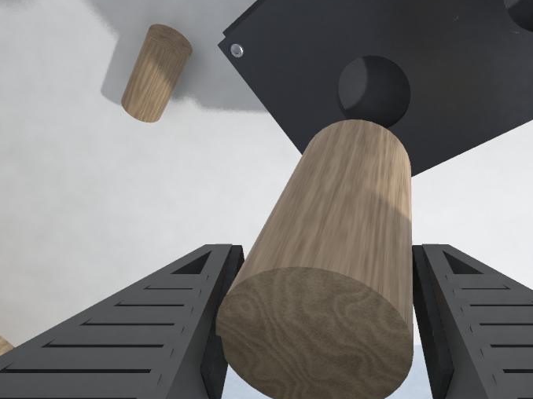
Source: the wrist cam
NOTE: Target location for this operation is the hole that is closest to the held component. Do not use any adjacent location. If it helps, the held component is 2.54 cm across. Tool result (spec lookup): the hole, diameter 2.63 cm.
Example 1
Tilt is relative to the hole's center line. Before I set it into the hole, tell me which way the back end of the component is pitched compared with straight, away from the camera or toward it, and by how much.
Toward the camera by 9°
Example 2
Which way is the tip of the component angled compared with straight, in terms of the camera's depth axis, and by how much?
Away from the camera, 9°
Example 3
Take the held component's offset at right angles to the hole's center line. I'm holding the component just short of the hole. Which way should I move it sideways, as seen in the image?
Left.
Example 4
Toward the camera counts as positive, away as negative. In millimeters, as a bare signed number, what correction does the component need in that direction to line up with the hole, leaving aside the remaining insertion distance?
-7.5
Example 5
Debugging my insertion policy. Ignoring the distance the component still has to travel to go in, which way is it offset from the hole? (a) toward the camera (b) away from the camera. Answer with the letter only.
a
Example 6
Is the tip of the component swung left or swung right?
It's swung left.
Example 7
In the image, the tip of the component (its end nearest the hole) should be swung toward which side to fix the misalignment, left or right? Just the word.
right
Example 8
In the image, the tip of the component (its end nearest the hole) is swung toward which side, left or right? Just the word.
left
